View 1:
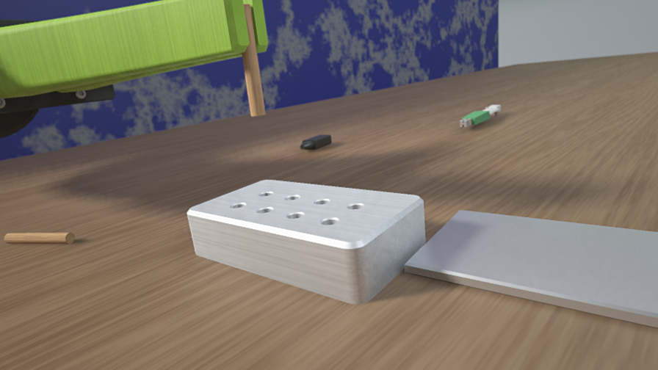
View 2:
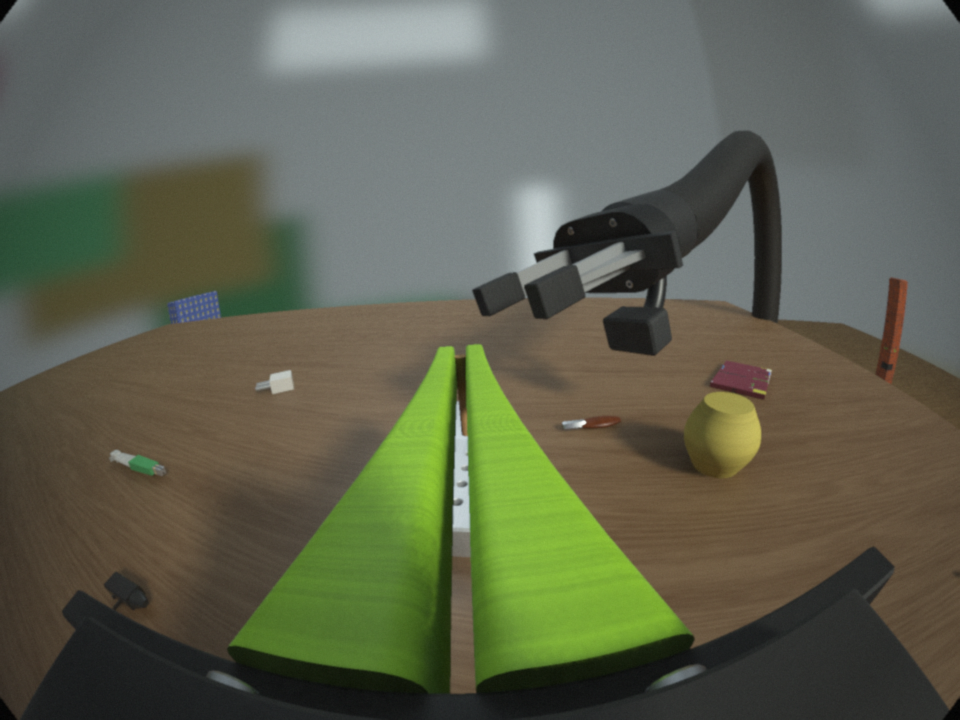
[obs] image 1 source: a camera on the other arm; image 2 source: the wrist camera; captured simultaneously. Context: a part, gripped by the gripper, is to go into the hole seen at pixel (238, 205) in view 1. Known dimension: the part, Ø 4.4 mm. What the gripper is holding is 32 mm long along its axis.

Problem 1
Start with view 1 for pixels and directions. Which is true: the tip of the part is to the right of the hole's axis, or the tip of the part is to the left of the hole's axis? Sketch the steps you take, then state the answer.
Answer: Tip at [258, 115], hole at [238, 205]
Gap along the axis ≈ 28.3 mm
Pushed straight in, it lands at [271, 201]
Its miss has a component of 33.9 px to the right
Scale that way ≈ 3.1 px/mm
Offset = 33.9 / 3.1 = 10.9 mm
=> right
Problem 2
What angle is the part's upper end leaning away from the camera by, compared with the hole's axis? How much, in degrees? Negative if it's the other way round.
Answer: -1
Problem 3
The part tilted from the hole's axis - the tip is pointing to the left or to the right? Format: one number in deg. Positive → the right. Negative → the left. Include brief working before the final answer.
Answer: Tip at [258, 115]
10 mm back along its center line: [253, 82]
If it were straight, that would be at [253, 82]
The difference has a component of 0.4 px to the right
At about 3.32 px/mm, that's 0.4 / 3.32 = 0.1 mm
Its upper end leans asin(0.1 / 10) = 1° that way, so its tip points to the left
=> -1
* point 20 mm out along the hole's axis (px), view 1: [227, 145]
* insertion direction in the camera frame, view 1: [0.11, 0.96, 0.27]
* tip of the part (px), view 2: [467, 433]
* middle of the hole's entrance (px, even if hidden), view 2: [487, 502]
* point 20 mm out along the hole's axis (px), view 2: [485, 462]
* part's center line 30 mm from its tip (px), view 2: [460, 360]
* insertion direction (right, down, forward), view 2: [0.06, 0.95, 0.30]
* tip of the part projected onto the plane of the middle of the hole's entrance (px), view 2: [472, 490]
